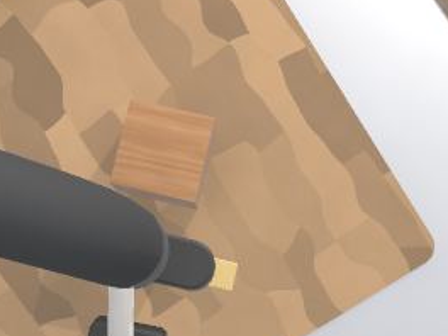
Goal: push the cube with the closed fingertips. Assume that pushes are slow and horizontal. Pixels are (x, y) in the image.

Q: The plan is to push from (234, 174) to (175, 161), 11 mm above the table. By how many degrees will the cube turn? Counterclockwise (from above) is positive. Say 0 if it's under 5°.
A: 0
